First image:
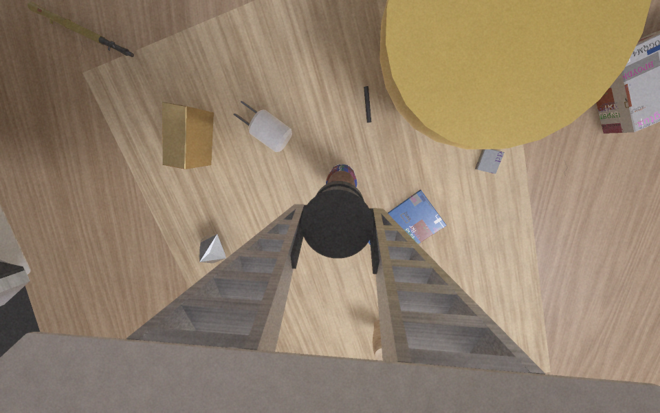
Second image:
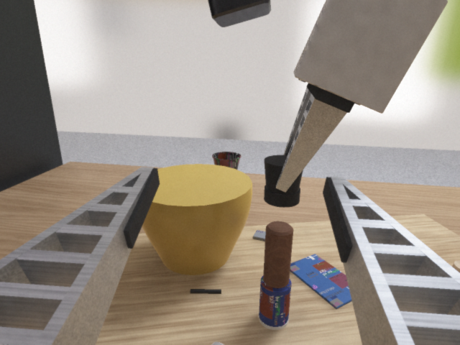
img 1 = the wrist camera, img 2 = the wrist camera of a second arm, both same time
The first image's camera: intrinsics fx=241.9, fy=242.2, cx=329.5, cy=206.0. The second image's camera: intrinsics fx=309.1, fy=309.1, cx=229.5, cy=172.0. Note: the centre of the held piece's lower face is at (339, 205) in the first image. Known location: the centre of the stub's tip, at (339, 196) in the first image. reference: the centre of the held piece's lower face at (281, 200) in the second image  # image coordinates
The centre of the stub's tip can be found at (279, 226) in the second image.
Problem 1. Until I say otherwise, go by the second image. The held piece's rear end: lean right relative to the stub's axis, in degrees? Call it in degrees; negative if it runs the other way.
0
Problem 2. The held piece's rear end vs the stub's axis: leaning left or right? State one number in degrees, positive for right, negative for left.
0
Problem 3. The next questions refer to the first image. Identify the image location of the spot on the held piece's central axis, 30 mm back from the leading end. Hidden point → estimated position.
(337, 224)
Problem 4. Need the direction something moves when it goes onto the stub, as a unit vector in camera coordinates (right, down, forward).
[0.06, -0.25, 0.97]
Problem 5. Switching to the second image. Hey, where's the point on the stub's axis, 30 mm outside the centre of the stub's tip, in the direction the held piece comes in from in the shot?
(282, 191)
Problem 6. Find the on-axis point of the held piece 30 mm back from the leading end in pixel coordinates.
(284, 162)
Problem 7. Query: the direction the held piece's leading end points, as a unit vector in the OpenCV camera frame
[-0.01, 0.95, 0.33]
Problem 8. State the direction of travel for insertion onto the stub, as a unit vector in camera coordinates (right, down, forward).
[-0.01, 0.95, 0.33]
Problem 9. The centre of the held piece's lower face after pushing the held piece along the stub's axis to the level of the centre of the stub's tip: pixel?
(279, 226)
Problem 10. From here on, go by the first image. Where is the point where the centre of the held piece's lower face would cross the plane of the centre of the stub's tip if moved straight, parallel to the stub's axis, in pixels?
(339, 196)
